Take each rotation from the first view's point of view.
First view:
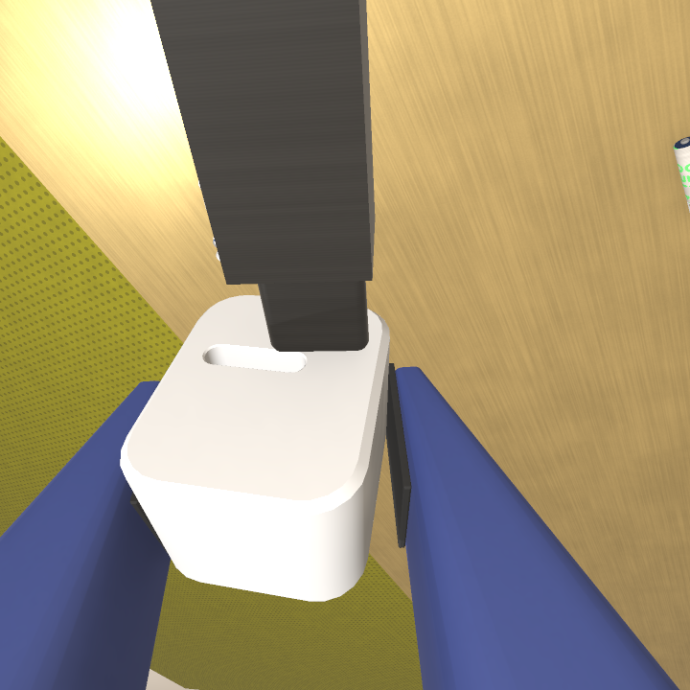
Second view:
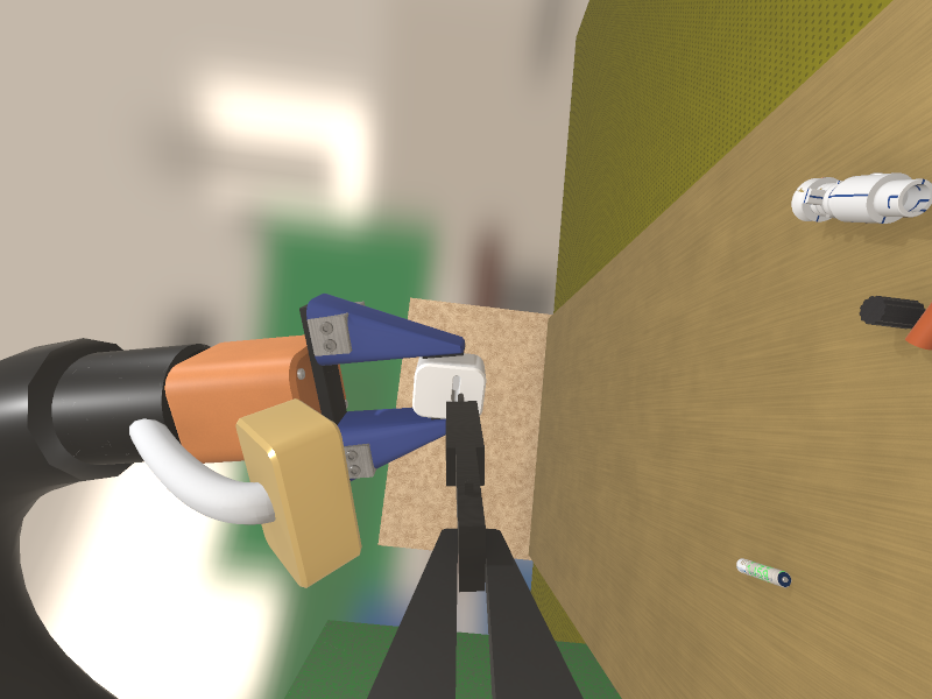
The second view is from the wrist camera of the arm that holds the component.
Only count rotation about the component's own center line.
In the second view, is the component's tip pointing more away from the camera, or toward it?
Away
